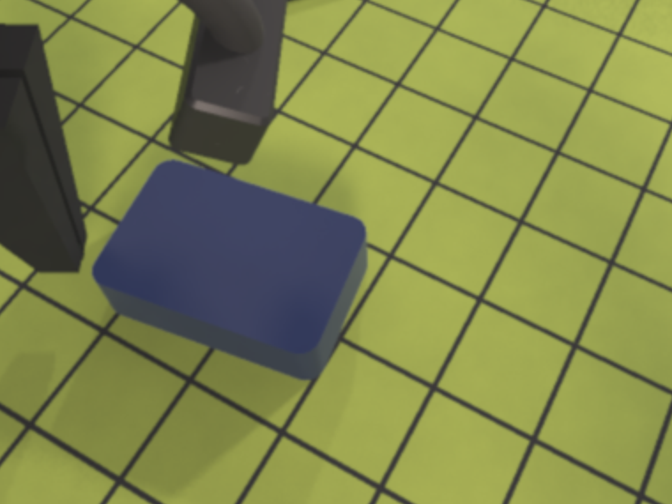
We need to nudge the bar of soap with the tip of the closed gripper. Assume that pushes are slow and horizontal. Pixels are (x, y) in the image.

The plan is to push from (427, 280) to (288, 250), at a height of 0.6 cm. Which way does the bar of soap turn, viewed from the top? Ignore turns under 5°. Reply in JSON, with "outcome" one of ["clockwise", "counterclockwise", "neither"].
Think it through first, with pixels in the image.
In the image, it goes mostly left.
The center of mass is at (236, 266). Projected to the push's height, it's at (239, 274).
The push's line passes above the center of mass.
Pushing left, above the center of mass, turns it counterclockwise.
Answer: {"outcome": "counterclockwise"}
